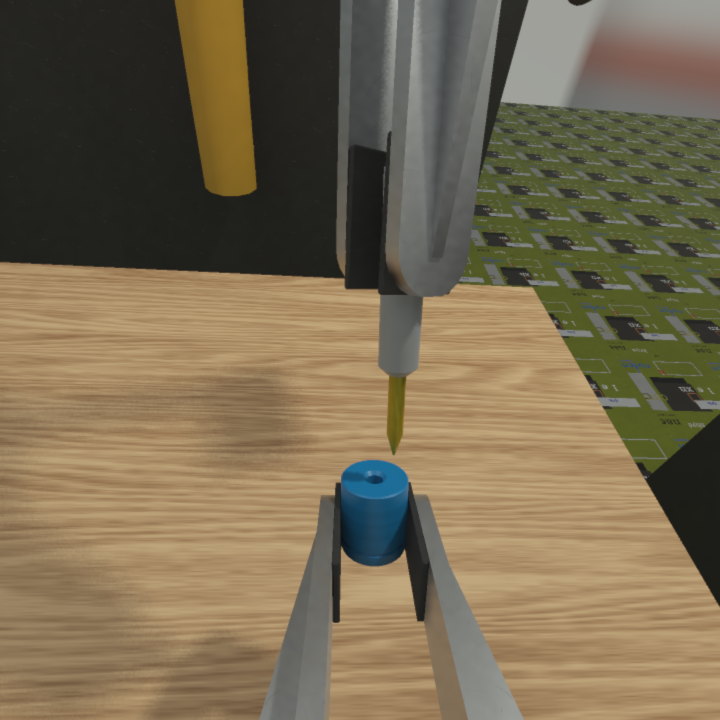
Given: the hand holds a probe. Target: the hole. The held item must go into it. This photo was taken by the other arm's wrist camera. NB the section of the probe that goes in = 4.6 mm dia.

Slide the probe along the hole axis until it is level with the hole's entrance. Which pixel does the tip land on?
[392, 481]
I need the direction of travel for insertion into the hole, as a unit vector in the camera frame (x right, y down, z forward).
[-0.01, 0.96, 0.29]
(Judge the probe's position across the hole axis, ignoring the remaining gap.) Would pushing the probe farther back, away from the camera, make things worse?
No
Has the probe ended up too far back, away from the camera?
No
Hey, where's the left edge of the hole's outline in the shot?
[366, 476]
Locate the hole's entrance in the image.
[374, 476]
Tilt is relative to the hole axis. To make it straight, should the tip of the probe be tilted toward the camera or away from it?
The tip should be tilted 4° toward the camera.
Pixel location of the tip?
[393, 454]
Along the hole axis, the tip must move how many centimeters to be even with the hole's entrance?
0.9 cm
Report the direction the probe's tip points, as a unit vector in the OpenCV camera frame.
[-0.01, 0.93, 0.35]
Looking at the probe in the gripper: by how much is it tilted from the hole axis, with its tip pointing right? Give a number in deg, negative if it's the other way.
0
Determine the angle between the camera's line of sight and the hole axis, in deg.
57°
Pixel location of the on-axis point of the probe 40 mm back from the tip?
[400, 316]
